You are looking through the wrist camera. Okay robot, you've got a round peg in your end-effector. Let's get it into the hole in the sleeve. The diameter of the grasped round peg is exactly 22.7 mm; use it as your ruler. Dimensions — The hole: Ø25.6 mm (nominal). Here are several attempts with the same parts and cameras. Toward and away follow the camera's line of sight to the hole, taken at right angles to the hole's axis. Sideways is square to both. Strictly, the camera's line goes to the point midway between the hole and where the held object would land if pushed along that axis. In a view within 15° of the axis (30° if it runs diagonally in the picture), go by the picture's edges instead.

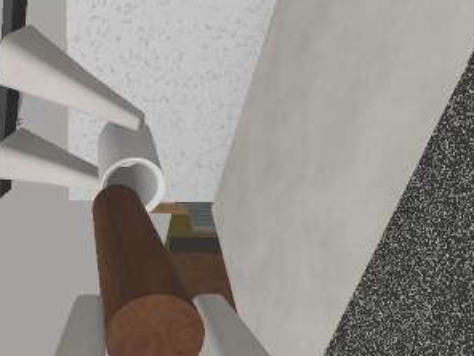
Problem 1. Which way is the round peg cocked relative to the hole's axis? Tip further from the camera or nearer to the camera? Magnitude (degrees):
further, 15.2 degrees
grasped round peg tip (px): (116, 209)
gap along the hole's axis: 19 mm

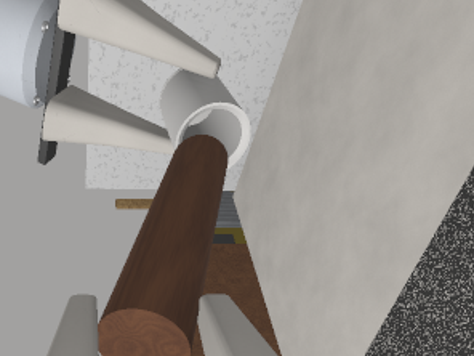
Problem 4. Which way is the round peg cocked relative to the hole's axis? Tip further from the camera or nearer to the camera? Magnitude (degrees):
further, 12.2 degrees
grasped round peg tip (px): (199, 162)
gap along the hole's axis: 14 mm

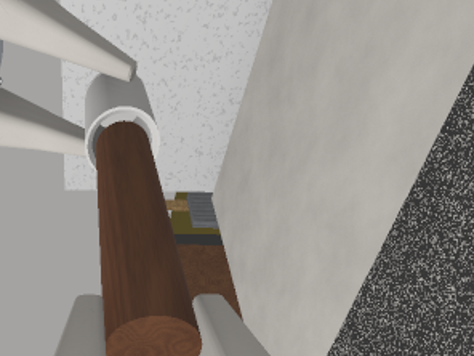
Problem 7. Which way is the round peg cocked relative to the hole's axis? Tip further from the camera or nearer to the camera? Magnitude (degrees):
0.0 degrees
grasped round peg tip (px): (122, 148)
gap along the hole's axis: 2 mm

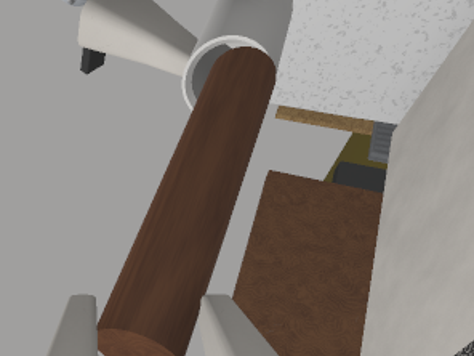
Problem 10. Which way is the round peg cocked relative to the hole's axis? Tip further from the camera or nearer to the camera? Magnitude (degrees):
nearer, 4.8 degrees
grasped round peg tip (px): (241, 79)
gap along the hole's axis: 2 mm

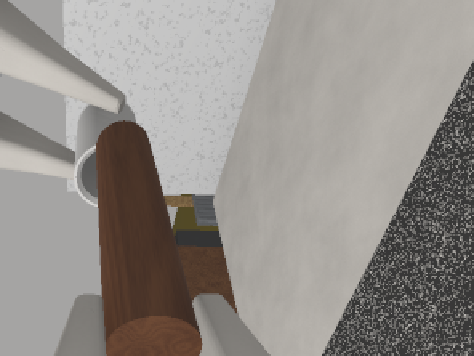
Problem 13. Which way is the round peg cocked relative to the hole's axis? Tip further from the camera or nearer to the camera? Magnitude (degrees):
further, 0.7 degrees
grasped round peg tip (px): (122, 148)
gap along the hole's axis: 3 mm

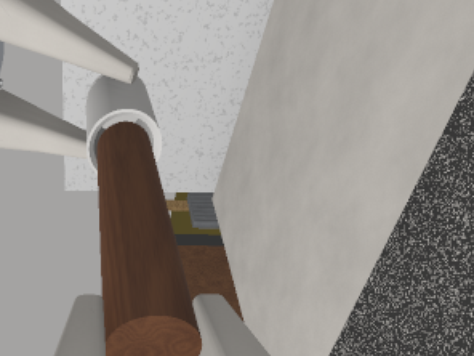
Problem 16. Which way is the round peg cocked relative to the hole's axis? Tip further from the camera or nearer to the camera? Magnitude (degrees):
further, 0.2 degrees
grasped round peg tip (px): (123, 149)
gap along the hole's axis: 1 mm

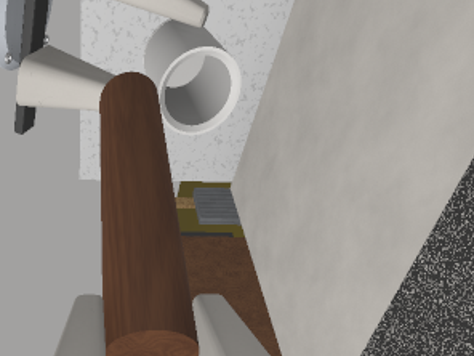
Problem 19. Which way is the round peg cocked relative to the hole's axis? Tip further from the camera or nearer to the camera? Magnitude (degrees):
nearer, 9.4 degrees
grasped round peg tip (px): (128, 101)
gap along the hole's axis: 4 mm
